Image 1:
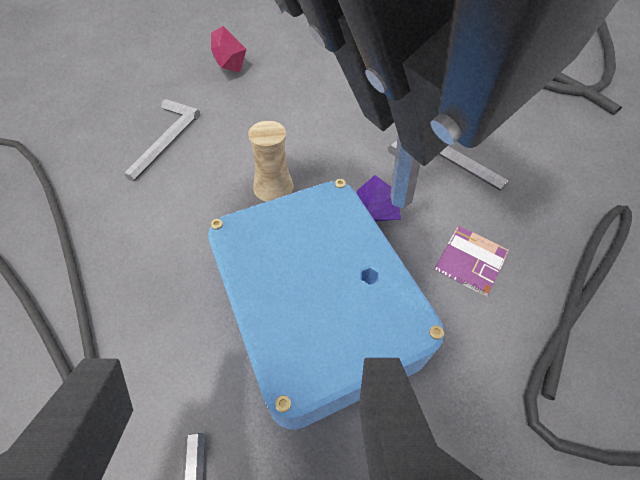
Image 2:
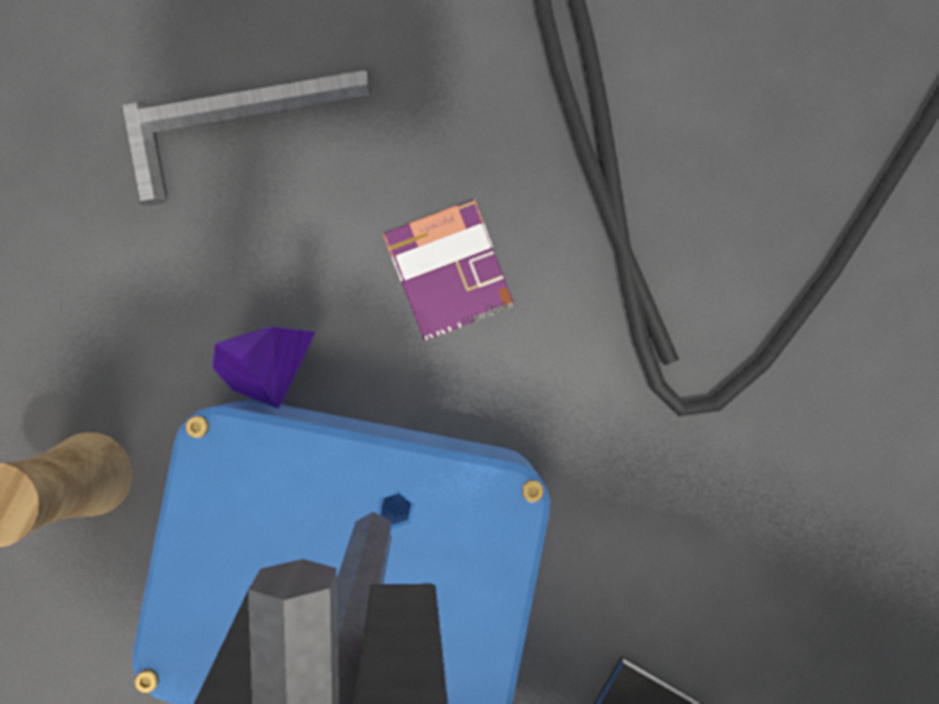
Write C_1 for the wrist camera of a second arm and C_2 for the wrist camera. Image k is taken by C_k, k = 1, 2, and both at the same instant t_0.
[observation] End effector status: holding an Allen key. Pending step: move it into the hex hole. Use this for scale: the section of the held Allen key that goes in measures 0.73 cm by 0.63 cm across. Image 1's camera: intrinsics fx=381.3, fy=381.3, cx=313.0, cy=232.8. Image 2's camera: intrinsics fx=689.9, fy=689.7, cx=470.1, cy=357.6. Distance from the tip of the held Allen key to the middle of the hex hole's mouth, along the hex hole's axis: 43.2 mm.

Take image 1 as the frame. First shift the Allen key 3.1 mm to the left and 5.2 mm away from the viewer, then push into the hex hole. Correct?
Not yet. That move goes the wrong way. Tilt the Allen key's rear end 4° to the right and 7° away from the viewer, pivoting on its tip. Turn it 11° clockwise, as seen from its rear end. Move the Allen key 3.1 mm to the left and 5.2 mm toward the viewer. Then guide it straight in.
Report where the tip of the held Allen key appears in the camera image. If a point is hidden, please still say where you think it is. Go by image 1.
(401, 199)
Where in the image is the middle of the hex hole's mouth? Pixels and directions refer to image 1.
(370, 275)
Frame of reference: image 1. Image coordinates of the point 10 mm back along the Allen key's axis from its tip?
(404, 180)
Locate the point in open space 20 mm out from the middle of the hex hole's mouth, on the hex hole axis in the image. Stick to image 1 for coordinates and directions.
(377, 248)
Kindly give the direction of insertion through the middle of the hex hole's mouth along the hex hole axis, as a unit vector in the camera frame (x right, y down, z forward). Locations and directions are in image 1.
[-0.01, 0.57, 0.82]
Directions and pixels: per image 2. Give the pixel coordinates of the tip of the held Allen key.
(373, 530)
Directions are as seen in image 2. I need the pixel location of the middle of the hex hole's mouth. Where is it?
(395, 509)
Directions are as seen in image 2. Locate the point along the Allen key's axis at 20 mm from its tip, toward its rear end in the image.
(360, 583)
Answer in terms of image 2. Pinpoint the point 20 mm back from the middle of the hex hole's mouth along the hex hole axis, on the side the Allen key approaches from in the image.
(388, 530)
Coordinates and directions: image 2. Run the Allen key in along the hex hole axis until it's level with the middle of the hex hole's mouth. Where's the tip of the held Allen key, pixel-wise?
(393, 484)
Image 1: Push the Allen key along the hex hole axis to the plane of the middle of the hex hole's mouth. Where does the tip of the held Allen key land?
(380, 267)
